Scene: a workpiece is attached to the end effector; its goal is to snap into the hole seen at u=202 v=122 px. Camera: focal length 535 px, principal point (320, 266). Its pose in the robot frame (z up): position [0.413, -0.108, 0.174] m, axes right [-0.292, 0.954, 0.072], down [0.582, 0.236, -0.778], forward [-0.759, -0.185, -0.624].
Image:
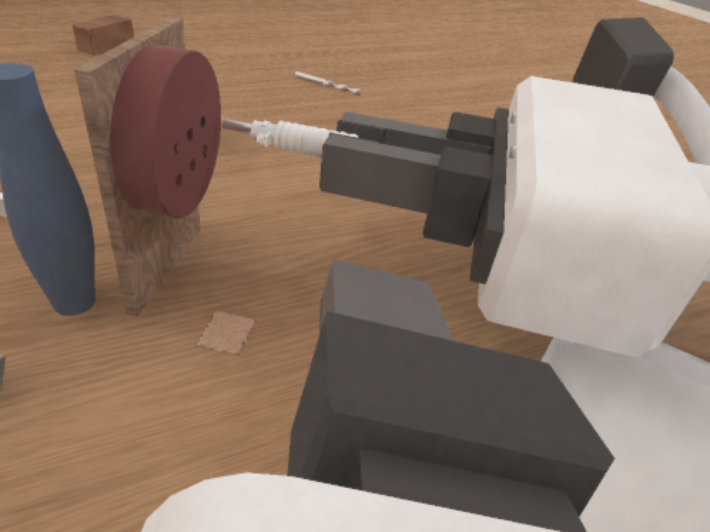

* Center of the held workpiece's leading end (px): (224, 123)
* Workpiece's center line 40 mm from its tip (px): (307, 140)
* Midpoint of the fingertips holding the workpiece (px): (331, 149)
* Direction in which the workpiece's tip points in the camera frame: [-0.96, -0.23, 0.18]
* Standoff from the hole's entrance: 3.4 mm
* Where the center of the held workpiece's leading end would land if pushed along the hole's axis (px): (217, 122)
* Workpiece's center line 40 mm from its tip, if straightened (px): (309, 138)
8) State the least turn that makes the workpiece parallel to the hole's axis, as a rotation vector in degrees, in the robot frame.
[0, 0, 4]
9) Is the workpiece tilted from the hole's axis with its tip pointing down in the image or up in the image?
Up
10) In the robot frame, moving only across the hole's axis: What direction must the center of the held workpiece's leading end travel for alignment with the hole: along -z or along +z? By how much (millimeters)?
+z, 6.6 mm
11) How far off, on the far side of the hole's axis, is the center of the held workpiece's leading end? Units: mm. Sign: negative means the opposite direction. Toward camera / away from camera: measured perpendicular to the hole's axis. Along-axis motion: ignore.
17.0
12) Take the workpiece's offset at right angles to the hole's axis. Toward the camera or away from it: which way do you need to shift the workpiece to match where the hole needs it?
Toward
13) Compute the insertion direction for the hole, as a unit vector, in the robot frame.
[0.07, -1.00, 0.00]
